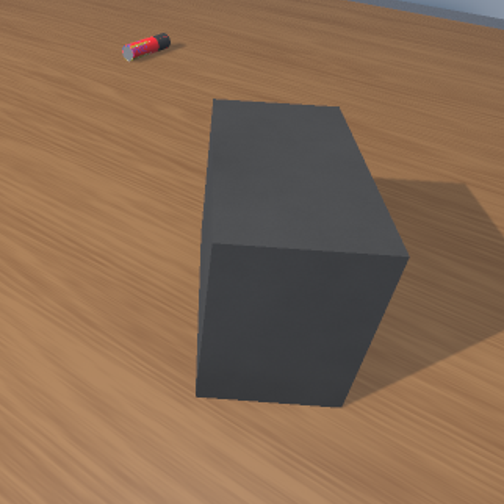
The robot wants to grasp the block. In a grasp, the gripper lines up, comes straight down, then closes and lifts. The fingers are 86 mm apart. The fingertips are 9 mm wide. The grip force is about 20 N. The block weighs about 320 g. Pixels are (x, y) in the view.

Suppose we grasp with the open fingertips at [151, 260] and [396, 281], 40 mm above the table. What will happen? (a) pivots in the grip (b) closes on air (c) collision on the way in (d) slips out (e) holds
e
